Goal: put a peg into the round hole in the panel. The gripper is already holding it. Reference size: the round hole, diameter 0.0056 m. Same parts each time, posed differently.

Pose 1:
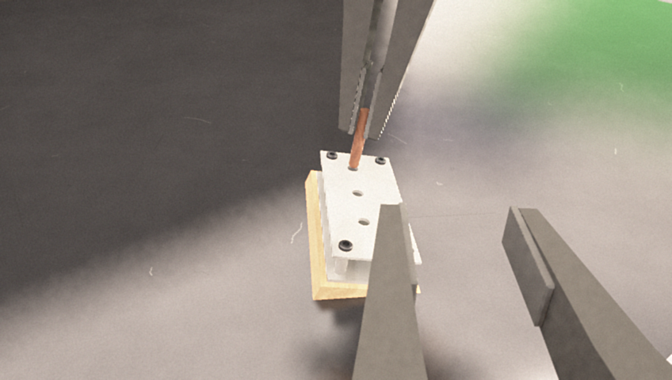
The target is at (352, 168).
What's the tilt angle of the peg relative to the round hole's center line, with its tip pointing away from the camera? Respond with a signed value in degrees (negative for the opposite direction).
0
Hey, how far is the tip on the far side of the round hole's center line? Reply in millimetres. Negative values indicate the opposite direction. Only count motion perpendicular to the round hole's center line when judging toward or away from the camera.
0.0
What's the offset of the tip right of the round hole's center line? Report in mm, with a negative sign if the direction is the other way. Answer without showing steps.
0.0
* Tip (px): (353, 167)

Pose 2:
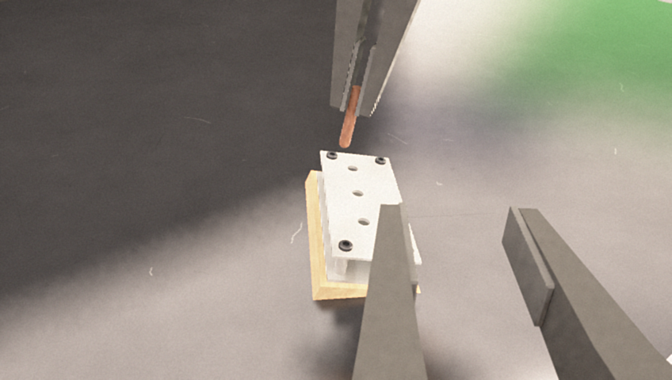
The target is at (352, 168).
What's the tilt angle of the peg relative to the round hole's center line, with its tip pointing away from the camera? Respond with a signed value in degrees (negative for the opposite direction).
-1
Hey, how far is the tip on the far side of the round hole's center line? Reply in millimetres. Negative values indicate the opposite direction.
2.7
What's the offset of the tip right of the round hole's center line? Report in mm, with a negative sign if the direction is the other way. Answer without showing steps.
-6.9
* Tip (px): (343, 146)

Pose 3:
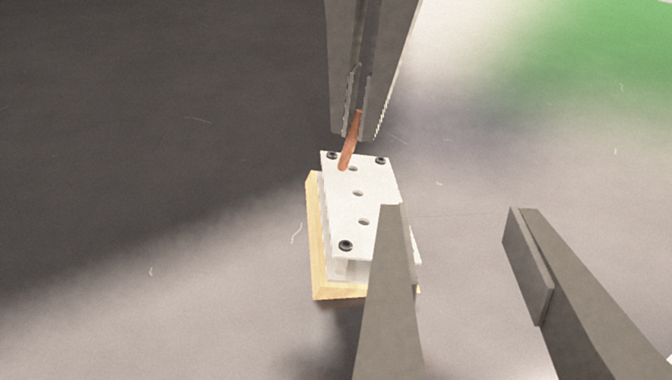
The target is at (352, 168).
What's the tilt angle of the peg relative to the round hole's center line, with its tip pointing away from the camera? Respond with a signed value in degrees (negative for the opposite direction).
-9
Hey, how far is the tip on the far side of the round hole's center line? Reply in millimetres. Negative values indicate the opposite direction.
-5.0
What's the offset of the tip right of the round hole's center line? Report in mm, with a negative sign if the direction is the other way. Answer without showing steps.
-5.5
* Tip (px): (340, 170)

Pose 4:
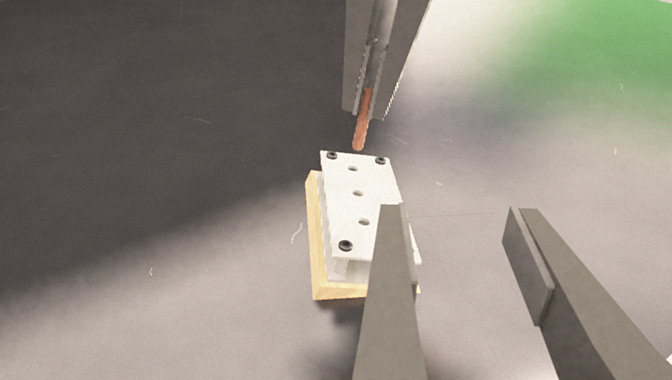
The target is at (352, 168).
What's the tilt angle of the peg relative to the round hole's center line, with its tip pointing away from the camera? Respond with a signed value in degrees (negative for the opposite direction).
1
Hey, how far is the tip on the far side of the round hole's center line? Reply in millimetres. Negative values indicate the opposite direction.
0.0
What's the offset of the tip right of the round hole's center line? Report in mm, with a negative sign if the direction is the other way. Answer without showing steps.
-0.1
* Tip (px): (356, 149)

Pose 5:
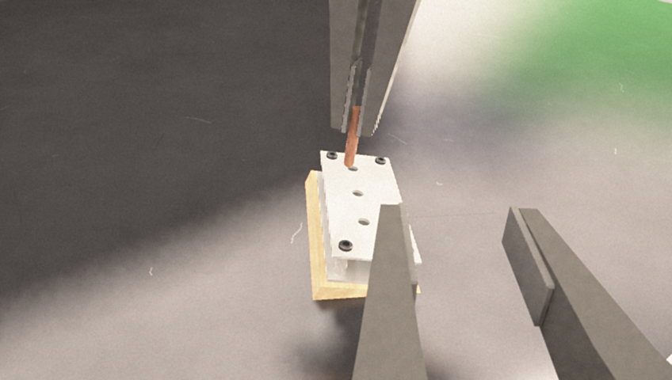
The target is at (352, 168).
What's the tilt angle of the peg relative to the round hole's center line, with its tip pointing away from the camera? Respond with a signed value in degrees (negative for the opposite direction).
0
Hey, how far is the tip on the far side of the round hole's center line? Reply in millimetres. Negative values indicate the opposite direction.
-1.7
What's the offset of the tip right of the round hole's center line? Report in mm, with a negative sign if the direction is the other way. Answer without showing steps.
-2.5
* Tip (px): (348, 166)

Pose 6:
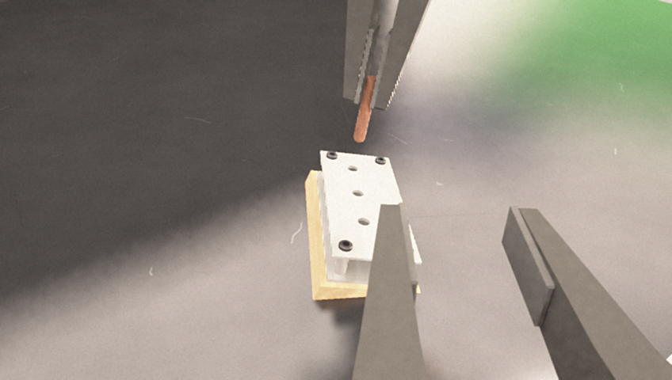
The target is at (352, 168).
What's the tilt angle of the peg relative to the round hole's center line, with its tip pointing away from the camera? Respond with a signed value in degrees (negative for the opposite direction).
0
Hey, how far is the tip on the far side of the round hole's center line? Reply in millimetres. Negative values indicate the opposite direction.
-8.8
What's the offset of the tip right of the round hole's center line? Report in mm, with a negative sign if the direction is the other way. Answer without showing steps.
-0.2
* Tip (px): (358, 141)

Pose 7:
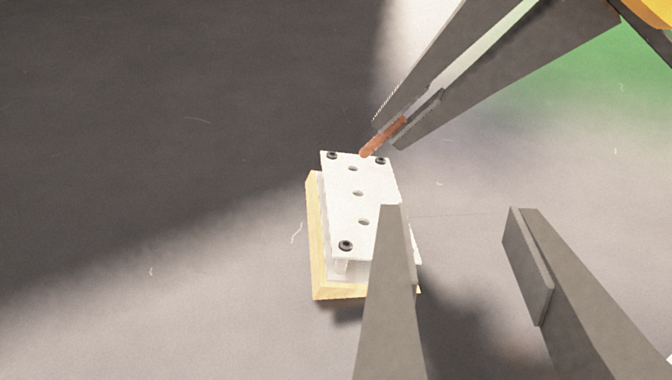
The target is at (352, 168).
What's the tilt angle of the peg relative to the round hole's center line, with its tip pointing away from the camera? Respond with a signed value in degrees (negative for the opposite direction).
11
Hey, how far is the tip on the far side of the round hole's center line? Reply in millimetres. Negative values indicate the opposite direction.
4.7
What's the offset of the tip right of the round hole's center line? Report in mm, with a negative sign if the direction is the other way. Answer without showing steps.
2.7
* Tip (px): (361, 156)

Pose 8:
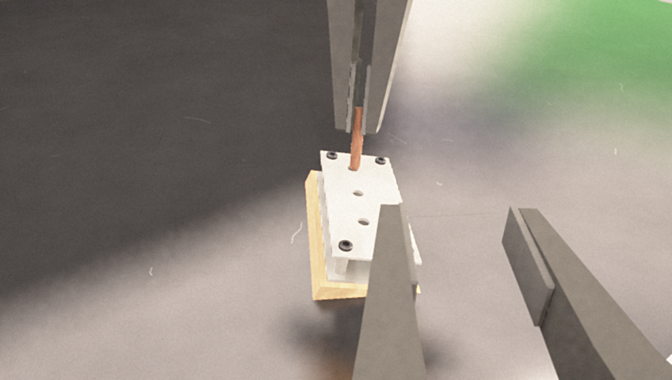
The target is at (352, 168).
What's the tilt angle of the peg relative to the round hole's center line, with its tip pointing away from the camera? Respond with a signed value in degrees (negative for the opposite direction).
-9
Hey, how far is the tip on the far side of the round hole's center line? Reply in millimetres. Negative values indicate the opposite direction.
-1.4
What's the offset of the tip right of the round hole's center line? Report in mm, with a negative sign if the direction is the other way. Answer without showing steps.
1.0
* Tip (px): (354, 169)
